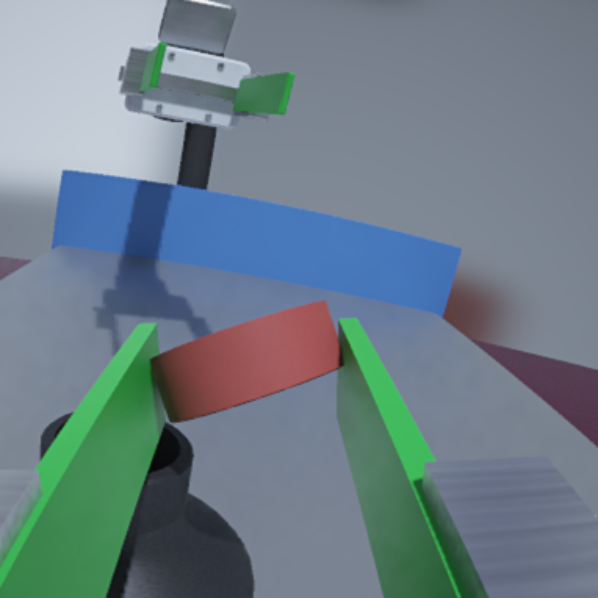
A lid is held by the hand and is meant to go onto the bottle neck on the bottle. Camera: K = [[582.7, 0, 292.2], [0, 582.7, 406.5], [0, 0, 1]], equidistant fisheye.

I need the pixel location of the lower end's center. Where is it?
[257, 392]

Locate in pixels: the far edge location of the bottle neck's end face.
[129, 410]

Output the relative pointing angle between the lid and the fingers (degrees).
107 deg

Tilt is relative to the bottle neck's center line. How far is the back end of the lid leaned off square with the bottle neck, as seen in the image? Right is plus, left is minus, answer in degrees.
-28°

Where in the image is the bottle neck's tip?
[117, 440]

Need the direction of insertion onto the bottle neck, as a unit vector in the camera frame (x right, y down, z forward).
[-0.22, 0.90, 0.38]

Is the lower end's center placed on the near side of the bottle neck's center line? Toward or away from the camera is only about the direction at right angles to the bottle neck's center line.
yes

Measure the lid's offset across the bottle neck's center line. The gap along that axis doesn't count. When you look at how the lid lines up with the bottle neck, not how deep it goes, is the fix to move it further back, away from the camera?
Yes

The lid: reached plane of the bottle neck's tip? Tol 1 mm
no

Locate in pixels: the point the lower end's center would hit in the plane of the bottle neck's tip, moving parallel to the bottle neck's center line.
[242, 467]

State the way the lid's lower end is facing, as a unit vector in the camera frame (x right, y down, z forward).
[0.31, 0.94, 0.10]

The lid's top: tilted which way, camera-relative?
Away from the camera.

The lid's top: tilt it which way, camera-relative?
Toward the camera.
